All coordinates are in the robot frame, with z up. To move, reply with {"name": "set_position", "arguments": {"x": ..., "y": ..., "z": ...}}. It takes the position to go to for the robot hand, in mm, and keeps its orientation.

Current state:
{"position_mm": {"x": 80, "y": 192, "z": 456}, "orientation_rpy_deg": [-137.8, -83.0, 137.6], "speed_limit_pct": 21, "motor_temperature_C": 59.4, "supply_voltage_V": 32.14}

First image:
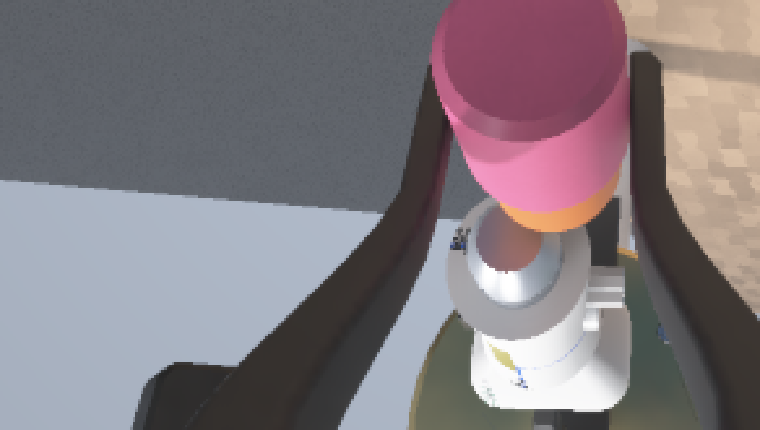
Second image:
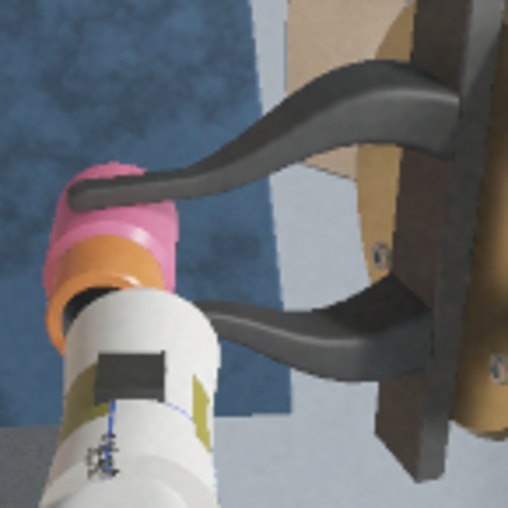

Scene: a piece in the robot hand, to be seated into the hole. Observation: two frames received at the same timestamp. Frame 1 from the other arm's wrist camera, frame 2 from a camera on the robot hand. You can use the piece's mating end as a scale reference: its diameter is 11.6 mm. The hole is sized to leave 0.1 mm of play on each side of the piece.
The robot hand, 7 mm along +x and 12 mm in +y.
{"name": "set_position", "arguments": {"x": 87, "y": 204, "z": 456}}
